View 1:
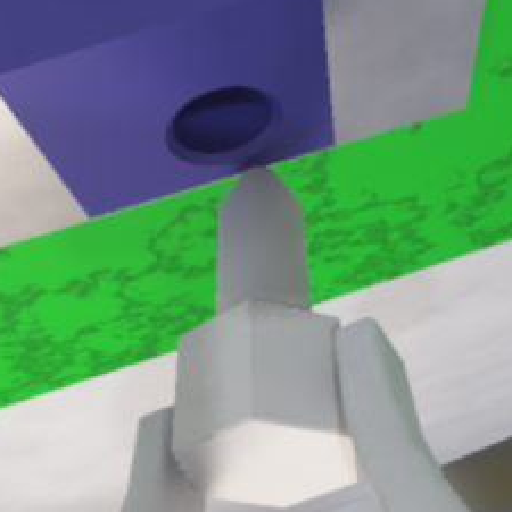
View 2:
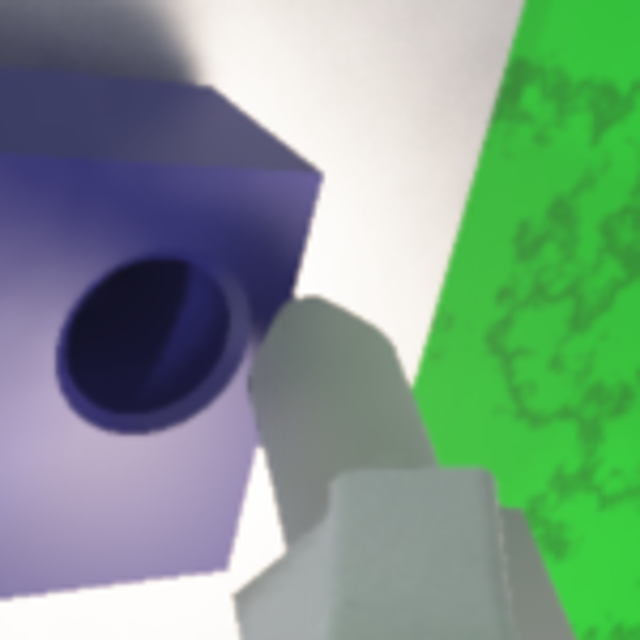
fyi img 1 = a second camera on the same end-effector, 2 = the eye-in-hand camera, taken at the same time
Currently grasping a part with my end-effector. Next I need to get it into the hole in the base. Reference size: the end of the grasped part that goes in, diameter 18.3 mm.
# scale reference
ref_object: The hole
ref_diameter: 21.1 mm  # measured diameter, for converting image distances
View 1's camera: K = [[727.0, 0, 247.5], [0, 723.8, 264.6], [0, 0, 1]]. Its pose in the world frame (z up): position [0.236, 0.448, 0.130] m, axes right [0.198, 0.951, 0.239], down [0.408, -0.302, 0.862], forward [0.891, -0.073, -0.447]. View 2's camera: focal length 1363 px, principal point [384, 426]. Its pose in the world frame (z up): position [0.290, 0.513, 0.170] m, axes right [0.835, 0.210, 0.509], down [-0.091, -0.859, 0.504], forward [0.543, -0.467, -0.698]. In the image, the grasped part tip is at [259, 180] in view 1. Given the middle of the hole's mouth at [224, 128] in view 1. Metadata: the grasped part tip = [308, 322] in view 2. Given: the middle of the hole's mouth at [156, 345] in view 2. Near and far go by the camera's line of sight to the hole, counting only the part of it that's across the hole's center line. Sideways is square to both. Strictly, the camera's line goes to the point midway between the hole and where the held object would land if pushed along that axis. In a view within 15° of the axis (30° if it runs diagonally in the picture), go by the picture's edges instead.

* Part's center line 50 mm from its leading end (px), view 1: [266, 365]
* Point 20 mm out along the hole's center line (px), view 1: [248, 209]
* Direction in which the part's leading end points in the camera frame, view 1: [-0.01, -0.75, 0.66]
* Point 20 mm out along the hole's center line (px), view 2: [228, 430]
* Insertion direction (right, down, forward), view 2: [-0.51, -0.50, 0.70]
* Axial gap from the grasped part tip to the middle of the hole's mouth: 2 mm
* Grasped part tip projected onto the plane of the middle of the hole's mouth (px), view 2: [299, 314]
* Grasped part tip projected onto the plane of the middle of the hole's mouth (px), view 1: [256, 172]
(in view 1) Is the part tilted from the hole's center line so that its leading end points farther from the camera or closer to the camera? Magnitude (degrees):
Farther, 16°
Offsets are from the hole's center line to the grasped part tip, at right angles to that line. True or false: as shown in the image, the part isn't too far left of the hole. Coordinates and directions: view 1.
True
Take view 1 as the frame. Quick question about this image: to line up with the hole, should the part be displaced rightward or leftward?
It should be displaced leftward.
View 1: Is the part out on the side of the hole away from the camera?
Yes
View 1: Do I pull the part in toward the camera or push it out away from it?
Pull it in toward the camera, 19 mm.
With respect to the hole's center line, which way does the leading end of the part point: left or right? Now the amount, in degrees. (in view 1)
Right, 10°
